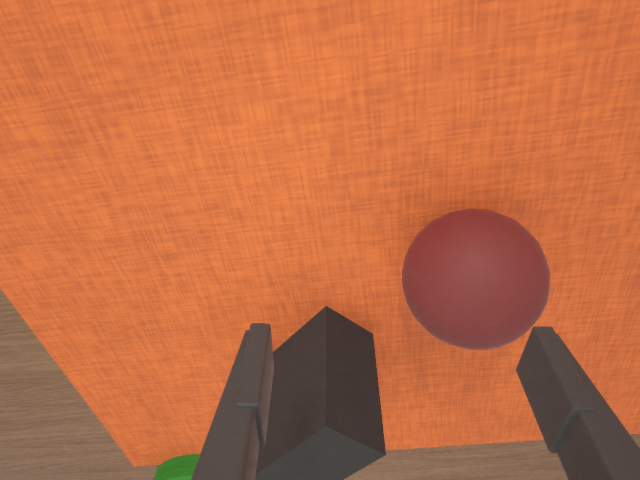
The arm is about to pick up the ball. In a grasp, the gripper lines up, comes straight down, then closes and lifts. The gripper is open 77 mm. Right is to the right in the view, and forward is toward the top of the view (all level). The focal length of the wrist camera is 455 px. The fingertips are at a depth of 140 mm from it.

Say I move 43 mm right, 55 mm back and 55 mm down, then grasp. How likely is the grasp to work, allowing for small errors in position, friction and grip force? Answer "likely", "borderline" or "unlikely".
unlikely
